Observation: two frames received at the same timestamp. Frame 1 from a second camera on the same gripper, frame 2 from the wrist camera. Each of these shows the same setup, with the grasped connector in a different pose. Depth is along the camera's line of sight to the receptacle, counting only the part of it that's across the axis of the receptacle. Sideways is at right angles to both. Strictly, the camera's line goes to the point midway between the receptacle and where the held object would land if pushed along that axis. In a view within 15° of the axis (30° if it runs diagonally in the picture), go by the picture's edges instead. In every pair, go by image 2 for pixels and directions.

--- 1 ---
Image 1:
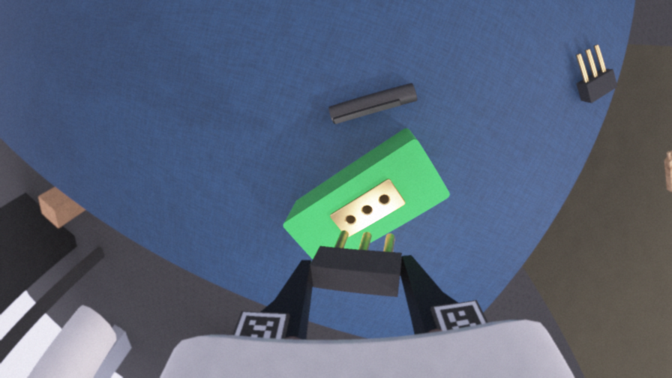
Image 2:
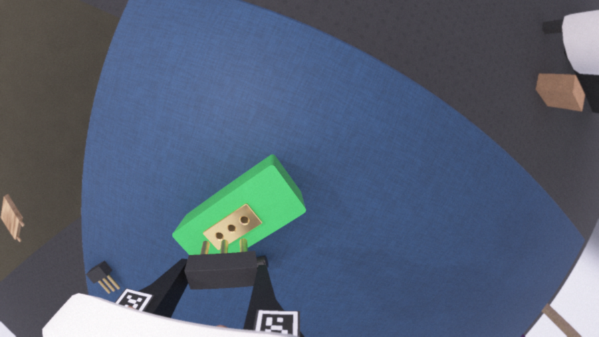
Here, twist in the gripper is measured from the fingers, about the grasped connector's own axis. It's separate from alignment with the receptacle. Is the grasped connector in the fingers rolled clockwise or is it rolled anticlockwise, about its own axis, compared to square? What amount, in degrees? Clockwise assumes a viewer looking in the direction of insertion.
0 degrees
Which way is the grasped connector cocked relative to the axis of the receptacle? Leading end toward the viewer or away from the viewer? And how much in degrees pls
3 degrees away
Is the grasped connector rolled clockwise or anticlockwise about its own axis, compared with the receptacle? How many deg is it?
34 degrees clockwise

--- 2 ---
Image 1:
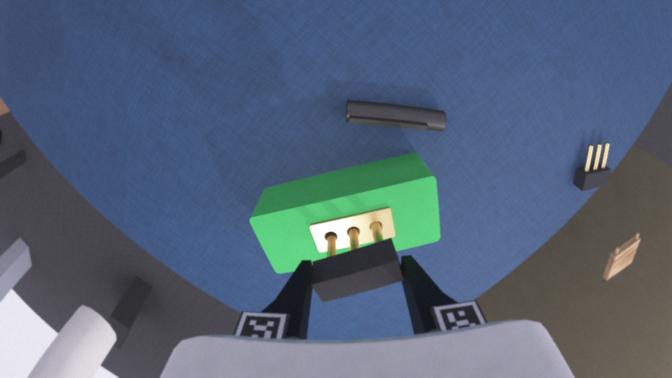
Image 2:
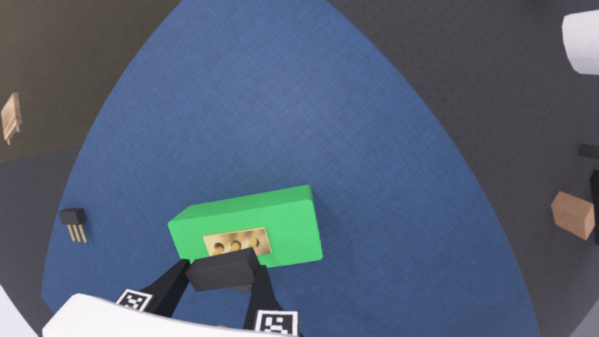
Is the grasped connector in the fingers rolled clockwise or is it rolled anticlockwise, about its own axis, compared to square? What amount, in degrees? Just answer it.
18 degrees anticlockwise
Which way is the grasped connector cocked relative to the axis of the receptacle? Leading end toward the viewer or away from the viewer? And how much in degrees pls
0 degrees
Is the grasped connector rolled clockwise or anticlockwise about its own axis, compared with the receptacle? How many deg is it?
7 degrees anticlockwise

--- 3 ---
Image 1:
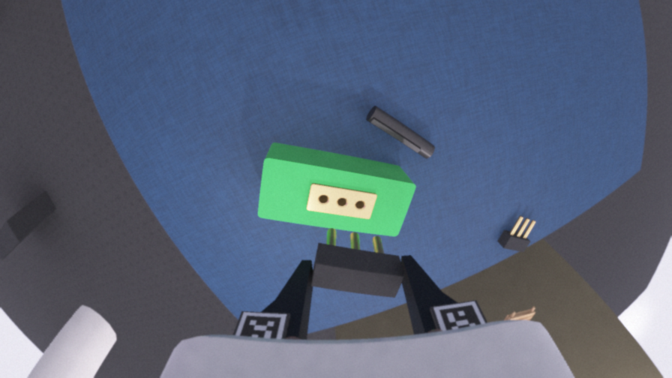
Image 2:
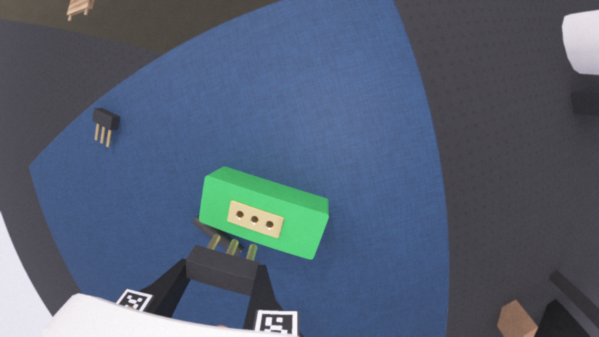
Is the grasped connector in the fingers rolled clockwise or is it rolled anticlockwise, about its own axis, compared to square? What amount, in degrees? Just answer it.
14 degrees clockwise
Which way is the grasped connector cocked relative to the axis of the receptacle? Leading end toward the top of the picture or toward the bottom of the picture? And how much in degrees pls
3 degrees up
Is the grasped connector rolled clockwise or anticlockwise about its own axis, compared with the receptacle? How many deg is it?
1 degree anticlockwise

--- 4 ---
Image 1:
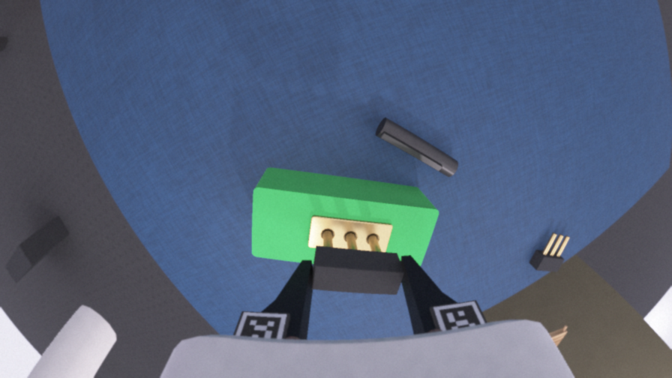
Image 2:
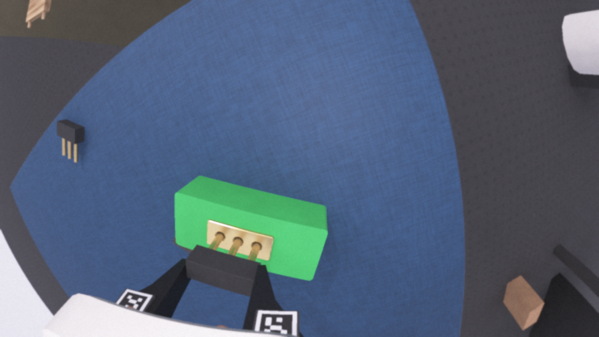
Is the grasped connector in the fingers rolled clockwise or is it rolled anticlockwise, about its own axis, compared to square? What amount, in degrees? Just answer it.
12 degrees clockwise
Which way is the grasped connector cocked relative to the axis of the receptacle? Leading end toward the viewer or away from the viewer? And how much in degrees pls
0 degrees
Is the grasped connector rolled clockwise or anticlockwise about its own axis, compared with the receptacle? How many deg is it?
0 degrees

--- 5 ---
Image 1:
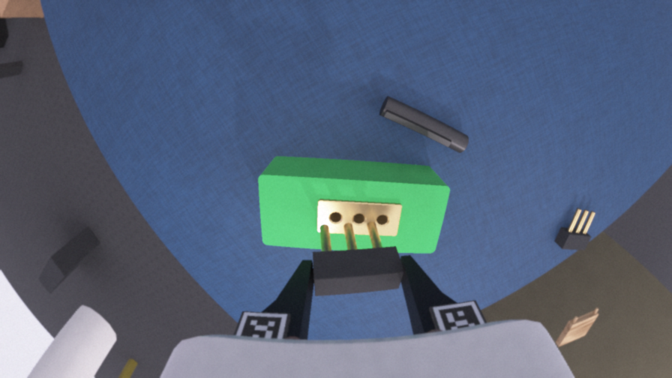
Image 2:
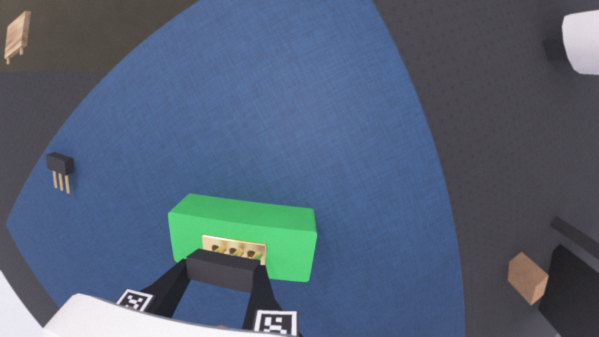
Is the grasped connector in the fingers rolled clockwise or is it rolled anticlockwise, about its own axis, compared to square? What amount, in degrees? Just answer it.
5 degrees clockwise
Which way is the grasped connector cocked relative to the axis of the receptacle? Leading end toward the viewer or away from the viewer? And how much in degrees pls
10 degrees away
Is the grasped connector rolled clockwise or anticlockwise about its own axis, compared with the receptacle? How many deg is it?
3 degrees anticlockwise
